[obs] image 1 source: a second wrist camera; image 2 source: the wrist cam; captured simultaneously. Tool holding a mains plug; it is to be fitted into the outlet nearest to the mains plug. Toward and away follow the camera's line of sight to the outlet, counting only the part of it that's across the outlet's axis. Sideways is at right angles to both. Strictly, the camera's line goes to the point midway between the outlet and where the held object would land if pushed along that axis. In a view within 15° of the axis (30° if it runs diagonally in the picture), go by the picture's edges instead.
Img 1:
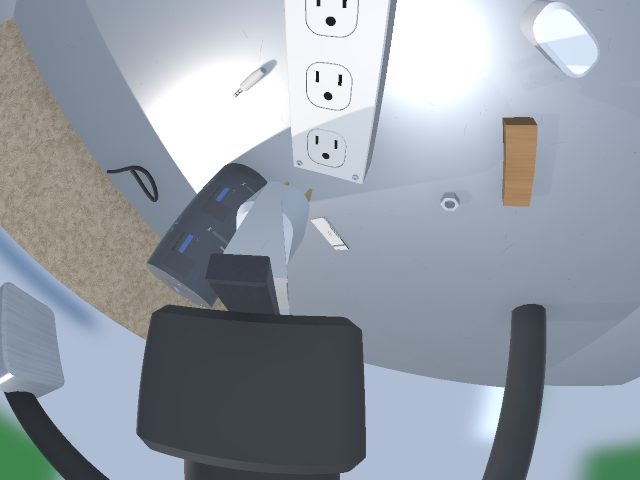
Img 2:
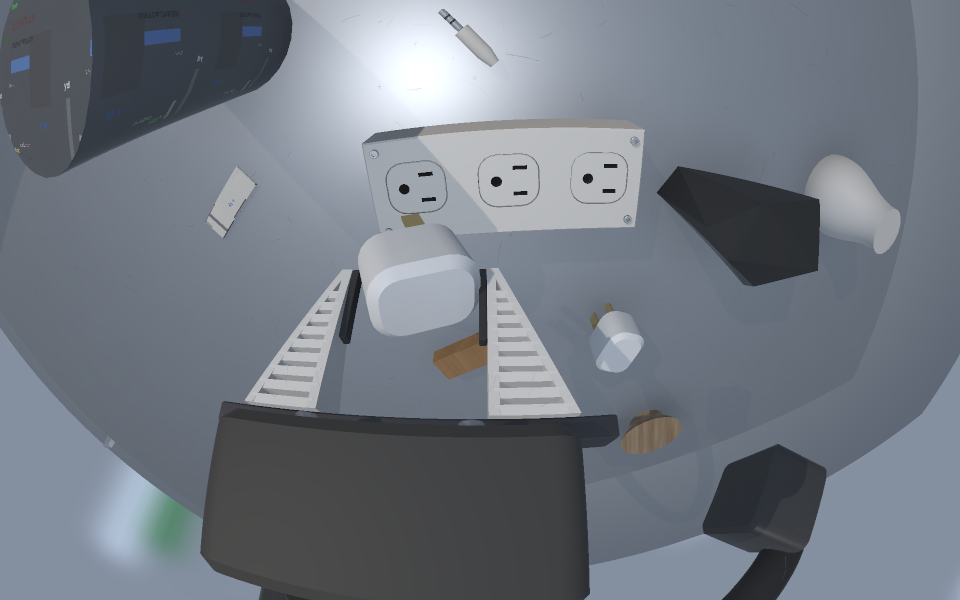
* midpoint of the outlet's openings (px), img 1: (326, 148)
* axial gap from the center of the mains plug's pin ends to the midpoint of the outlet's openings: 47.4 mm
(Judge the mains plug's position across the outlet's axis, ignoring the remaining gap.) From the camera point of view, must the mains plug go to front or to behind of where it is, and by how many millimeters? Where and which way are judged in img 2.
To front, 0.9 mm
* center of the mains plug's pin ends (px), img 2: (397, 234)
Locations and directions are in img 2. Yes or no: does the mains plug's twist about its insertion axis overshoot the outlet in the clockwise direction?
Yes
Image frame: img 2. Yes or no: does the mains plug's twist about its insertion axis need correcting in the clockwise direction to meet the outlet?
No
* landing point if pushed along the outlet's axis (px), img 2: (416, 189)
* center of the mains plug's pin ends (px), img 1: (297, 199)
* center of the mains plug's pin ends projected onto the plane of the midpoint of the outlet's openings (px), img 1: (327, 149)
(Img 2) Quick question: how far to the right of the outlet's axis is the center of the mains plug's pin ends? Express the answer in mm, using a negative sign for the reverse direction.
0.5
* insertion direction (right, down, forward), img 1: [0.35, -0.77, 0.53]
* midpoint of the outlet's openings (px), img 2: (416, 188)
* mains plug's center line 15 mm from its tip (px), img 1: (286, 211)
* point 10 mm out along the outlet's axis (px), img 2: (413, 195)
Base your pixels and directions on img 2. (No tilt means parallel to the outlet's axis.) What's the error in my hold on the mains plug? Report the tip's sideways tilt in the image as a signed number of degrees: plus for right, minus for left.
-20°
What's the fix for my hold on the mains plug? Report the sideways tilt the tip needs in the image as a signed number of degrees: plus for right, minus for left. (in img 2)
20°
